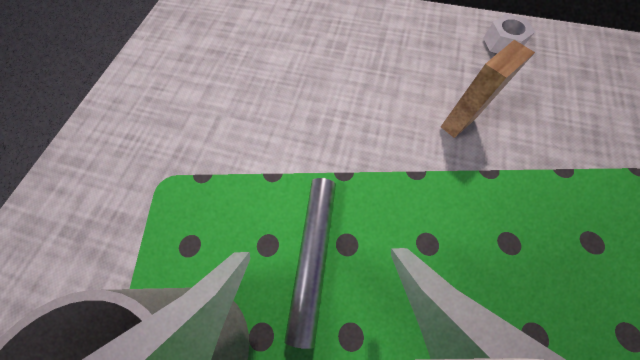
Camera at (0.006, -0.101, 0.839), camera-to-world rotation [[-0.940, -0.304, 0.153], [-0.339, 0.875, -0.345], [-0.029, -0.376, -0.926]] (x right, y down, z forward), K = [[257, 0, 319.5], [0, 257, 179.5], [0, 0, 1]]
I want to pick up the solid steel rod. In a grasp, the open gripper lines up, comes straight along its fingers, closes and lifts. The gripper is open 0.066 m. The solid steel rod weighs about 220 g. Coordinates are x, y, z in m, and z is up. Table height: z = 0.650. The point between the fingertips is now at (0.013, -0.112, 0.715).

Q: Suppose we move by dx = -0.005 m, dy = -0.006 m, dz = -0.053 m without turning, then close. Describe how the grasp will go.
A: It's held firmly, and lifts cleanly.

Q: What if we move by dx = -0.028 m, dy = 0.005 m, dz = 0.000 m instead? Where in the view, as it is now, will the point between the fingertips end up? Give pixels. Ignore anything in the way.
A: (376, 287)

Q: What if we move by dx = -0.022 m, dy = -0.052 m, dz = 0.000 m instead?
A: (392, 171)

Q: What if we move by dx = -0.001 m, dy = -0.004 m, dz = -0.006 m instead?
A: (324, 246)
